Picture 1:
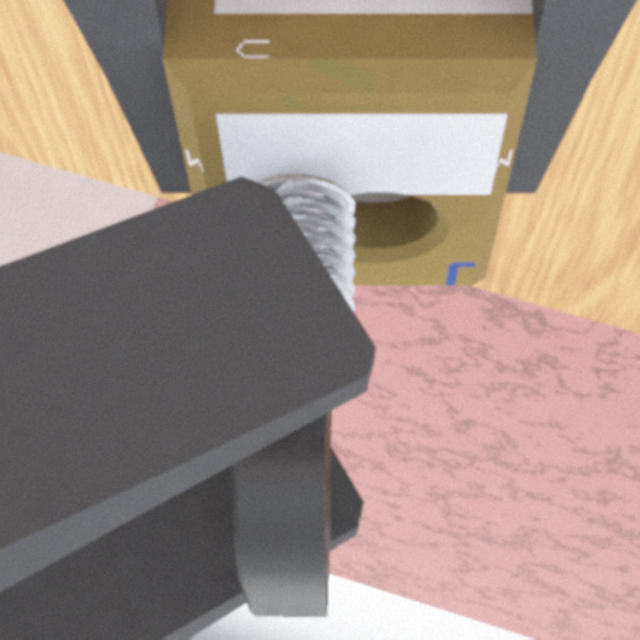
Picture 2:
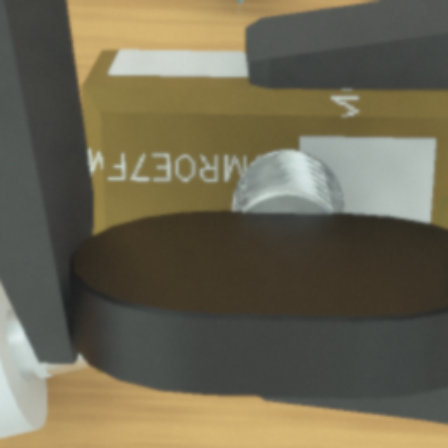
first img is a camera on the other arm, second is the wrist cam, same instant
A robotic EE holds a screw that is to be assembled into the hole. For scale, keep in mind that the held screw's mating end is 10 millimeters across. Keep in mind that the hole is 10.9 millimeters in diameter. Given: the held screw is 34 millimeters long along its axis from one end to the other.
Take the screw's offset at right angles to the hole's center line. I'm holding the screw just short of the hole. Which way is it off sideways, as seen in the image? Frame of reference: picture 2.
Right.
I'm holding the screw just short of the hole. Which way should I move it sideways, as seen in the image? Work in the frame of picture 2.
Left.
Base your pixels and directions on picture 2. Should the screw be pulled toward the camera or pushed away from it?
pushed
